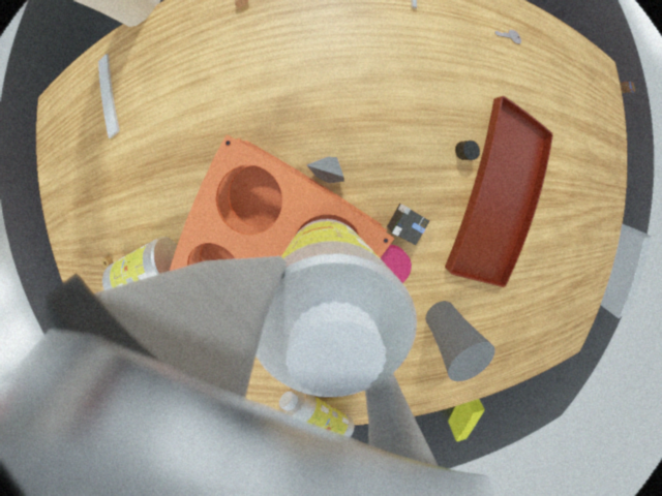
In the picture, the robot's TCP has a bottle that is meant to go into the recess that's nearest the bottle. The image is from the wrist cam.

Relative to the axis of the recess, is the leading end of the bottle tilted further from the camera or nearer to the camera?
further
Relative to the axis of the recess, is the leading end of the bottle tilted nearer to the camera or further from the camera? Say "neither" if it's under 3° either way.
further
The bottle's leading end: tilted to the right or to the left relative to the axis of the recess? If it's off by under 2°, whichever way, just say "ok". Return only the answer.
ok
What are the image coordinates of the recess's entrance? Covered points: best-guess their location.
(327, 248)
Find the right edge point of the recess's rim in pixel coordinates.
(362, 248)
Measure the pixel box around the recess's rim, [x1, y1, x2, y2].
[292, 214, 362, 280]
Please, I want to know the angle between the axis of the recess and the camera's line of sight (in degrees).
19
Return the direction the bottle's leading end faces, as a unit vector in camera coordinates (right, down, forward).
[-0.04, -0.21, 0.98]
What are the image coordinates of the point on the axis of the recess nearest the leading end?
(327, 254)
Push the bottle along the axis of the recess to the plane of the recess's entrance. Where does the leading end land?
(326, 249)
